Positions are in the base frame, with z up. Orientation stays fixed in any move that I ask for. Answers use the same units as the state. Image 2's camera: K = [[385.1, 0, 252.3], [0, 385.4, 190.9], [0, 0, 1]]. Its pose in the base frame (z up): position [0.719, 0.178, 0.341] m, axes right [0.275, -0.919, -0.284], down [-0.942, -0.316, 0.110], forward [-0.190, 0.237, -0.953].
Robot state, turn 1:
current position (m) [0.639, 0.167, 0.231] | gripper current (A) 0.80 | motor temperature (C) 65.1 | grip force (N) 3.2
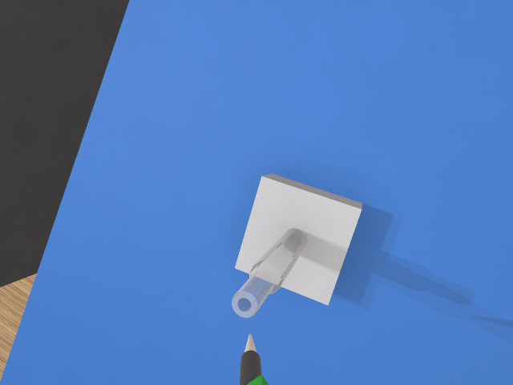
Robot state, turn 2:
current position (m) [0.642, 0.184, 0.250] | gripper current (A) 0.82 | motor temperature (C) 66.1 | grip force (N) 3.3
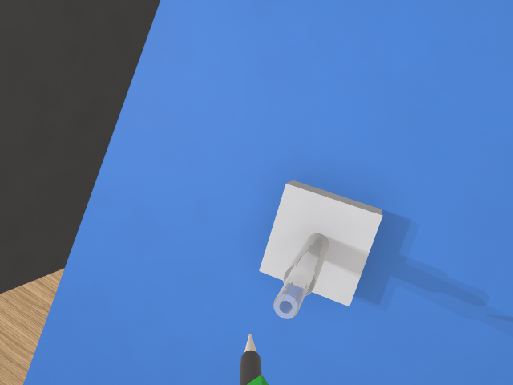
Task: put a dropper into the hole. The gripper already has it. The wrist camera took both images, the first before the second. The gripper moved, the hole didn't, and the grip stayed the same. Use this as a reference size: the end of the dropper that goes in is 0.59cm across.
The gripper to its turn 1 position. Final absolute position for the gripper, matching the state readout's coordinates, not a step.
[0.639, 0.167, 0.231]

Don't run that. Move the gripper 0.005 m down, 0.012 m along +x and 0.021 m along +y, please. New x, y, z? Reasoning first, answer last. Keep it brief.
Now at [0.642, 0.184, 0.250]
Move by [0.012, 0.021, -0.005]
x: 0.642 + 0.012 = 0.654
y: 0.184 + 0.021 = 0.205
z: 0.250 - 0.005 = 0.245
Answer: [0.654, 0.205, 0.245]
